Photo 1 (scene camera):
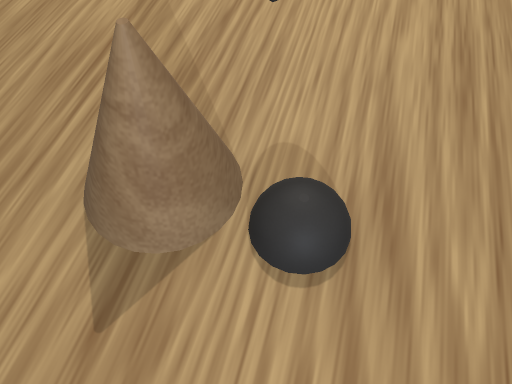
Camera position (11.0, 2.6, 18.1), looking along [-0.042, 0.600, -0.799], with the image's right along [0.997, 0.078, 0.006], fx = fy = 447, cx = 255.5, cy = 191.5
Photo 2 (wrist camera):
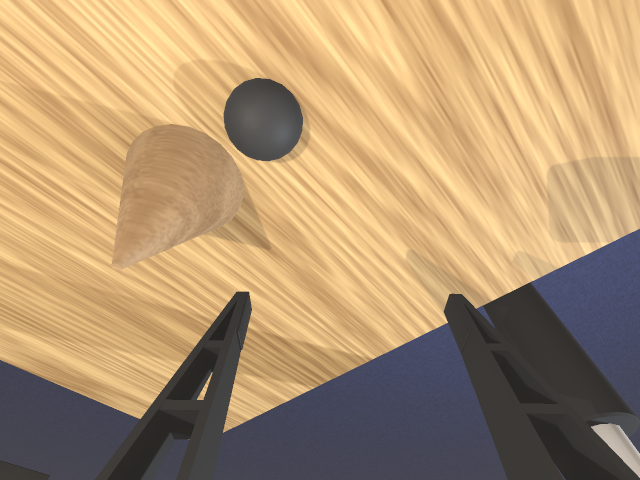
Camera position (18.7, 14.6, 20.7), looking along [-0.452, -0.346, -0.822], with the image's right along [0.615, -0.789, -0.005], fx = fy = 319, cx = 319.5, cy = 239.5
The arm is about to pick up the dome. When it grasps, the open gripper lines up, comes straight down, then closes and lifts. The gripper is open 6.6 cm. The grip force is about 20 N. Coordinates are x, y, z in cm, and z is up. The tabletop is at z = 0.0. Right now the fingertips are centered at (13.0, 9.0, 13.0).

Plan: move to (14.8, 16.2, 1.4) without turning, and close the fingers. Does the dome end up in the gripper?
No
